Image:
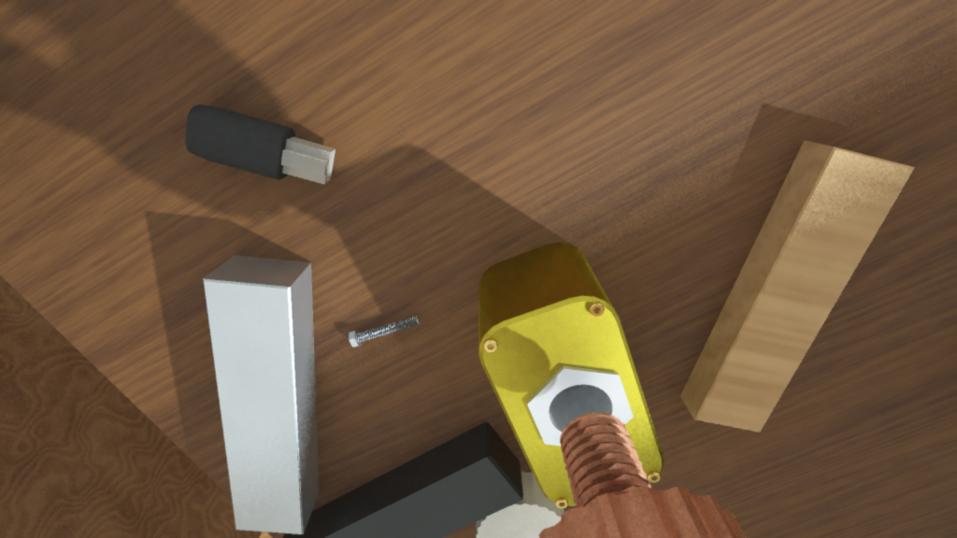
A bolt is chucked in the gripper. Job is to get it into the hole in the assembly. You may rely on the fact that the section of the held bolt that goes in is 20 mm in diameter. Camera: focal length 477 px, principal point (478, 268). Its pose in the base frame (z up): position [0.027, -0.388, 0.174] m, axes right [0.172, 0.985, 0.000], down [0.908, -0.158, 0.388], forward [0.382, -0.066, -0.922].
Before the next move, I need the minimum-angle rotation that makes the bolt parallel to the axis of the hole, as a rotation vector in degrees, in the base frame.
[2, -7, 0]
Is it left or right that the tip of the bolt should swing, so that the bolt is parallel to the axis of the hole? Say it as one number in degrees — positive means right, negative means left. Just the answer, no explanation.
+1
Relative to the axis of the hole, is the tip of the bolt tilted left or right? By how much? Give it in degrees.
1° left
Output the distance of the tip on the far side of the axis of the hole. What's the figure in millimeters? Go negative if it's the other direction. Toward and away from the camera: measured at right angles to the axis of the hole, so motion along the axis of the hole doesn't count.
-3.4
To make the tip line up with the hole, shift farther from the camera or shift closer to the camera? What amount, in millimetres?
3.4 mm farther
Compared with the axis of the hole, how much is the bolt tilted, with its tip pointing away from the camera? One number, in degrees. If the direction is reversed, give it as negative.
-7
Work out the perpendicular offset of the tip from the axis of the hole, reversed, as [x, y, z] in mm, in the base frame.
[3.5, -0.7, 0.0]
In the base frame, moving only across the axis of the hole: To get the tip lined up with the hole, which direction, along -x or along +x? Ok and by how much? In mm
3.5 mm +x
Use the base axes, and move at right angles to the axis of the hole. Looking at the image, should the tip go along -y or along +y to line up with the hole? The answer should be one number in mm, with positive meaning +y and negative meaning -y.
-0.7
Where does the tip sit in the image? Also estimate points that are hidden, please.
(592, 435)
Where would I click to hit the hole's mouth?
(580, 410)
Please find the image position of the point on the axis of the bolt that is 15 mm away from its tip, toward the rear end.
(607, 480)
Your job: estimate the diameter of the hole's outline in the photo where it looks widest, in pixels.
64
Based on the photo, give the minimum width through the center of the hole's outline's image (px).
51
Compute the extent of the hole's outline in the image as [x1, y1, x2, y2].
[548, 384, 612, 435]
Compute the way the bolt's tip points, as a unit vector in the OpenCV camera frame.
[-0.06, -0.49, 0.87]
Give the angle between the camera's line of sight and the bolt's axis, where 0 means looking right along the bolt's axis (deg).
51
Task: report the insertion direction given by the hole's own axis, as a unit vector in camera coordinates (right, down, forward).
[0.00, -0.39, 0.92]
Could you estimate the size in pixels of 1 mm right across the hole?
3.1
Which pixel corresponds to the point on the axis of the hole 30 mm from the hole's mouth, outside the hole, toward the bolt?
(603, 485)
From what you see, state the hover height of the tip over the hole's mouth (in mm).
15.2
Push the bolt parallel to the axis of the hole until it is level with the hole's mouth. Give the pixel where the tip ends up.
(581, 401)
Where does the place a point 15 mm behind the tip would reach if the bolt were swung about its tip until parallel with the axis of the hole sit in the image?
(604, 476)
